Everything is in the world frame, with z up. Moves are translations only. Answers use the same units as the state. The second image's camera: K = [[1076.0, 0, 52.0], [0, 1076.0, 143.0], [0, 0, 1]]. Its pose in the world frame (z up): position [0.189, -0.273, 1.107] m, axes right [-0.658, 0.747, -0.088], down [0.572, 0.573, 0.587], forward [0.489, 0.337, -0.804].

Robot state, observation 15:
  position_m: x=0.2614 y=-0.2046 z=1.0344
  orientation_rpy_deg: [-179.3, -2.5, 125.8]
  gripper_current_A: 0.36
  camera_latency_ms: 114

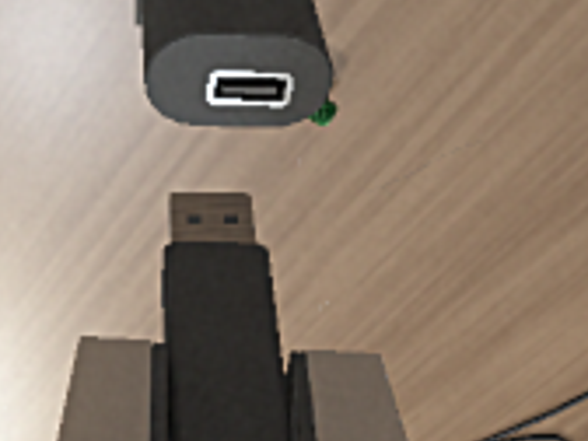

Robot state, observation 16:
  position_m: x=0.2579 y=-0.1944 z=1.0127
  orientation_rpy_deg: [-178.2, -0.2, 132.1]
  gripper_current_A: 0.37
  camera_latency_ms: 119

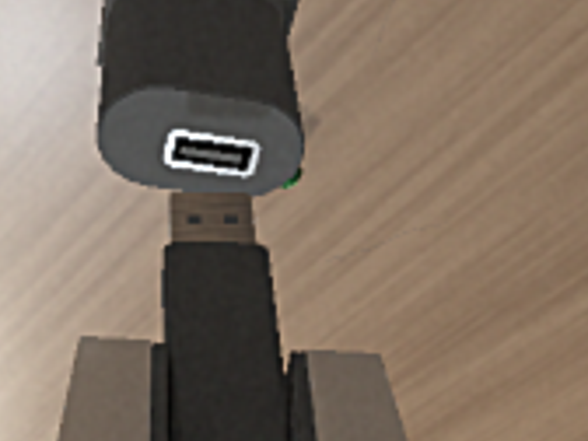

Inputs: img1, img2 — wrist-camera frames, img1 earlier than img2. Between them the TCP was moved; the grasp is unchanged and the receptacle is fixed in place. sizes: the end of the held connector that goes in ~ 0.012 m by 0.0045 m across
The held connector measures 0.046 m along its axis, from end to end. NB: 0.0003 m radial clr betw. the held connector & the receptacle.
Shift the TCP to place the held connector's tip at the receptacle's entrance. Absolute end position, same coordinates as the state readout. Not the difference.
x=0.2576 y=-0.1935 z=1.0001
